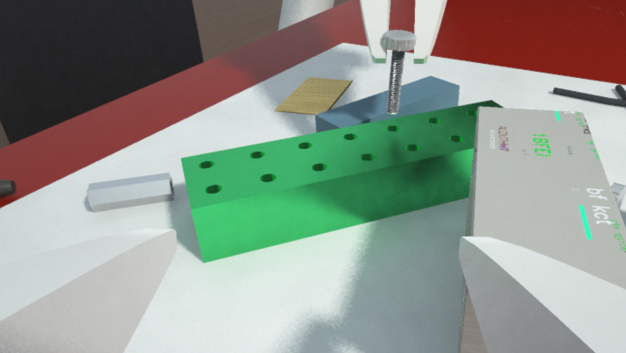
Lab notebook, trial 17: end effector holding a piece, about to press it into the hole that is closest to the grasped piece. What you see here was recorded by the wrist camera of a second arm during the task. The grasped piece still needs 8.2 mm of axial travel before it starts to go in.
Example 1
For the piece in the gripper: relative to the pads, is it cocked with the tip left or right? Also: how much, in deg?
Left, 5.5°
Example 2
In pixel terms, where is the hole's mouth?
[393, 128]
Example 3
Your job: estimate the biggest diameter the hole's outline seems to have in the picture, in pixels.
14 px
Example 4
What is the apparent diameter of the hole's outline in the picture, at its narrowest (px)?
6 px
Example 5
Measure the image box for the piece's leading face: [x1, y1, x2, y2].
[386, 109, 397, 114]
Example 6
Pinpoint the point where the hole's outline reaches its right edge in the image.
[400, 128]
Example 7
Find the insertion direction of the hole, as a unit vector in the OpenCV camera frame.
[0.03, 0.85, 0.53]
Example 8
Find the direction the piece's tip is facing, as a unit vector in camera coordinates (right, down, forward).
[-0.07, 0.82, 0.57]
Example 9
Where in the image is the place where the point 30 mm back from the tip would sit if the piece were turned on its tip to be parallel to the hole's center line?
[392, 50]
